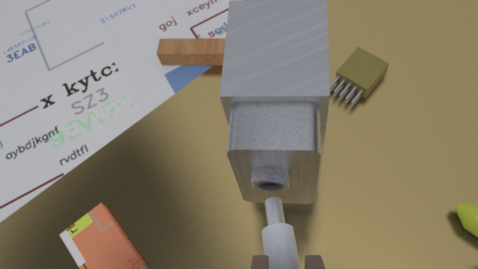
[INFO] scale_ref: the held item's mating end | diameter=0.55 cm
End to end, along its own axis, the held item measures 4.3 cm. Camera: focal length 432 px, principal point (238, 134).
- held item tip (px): (272, 199)
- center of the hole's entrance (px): (270, 186)
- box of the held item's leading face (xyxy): [267, 196, 278, 202]
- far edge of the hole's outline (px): (270, 189)
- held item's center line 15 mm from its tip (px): (279, 242)
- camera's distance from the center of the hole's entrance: 13.8 cm
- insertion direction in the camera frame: [0.07, -0.90, 0.44]
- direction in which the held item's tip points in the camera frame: [-0.08, -0.79, 0.61]
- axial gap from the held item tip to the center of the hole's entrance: 2 mm
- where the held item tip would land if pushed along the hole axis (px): (273, 192)
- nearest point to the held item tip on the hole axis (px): (270, 193)

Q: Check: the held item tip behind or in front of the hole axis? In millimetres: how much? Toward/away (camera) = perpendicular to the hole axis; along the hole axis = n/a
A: 6 mm behind

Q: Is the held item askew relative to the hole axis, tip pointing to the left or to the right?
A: left

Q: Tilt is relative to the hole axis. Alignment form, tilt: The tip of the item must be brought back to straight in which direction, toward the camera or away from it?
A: The tip must be brought back 11° toward the camera.

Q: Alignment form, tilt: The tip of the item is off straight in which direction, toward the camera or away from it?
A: The tip is off straight by 11° away from the camera.
